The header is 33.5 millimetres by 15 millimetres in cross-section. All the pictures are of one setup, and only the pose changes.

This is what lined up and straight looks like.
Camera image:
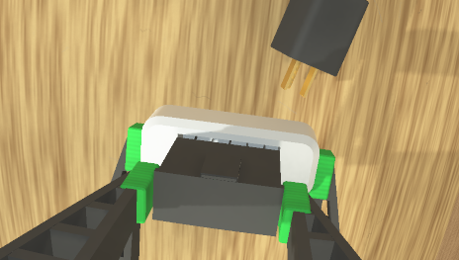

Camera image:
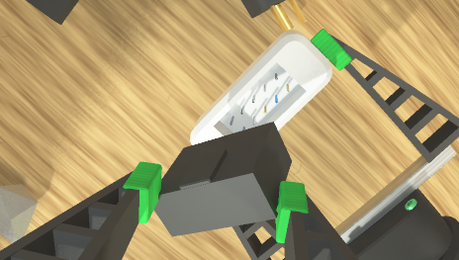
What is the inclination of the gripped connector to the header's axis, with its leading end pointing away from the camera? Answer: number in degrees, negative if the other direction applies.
-13
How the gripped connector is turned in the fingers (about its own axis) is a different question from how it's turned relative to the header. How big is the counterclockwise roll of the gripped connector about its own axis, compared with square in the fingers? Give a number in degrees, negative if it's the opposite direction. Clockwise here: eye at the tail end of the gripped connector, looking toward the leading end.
32

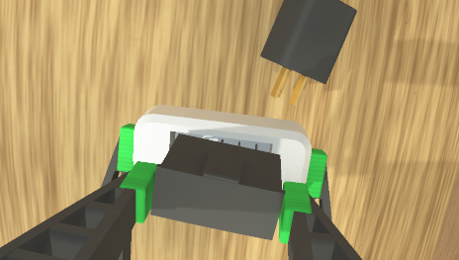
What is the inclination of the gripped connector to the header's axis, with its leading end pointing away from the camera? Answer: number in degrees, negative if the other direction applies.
-3
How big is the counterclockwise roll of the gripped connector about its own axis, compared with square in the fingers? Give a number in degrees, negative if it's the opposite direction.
-5
